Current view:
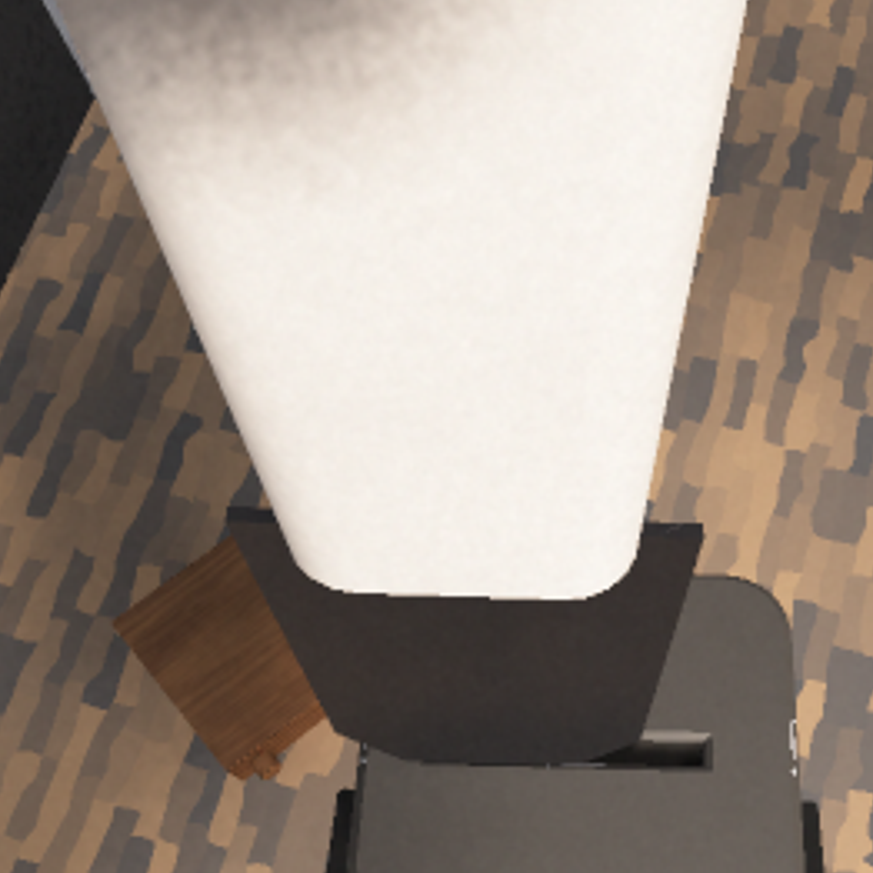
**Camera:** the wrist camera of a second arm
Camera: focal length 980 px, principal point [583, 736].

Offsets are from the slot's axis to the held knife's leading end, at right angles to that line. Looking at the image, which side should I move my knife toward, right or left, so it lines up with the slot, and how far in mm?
Right, 7.8 mm
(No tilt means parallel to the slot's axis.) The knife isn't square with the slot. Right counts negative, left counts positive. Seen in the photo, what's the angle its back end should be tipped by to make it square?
2°
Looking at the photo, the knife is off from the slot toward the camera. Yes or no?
Yes
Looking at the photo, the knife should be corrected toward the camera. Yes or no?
No
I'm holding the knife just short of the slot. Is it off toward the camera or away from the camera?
It's off toward the camera.
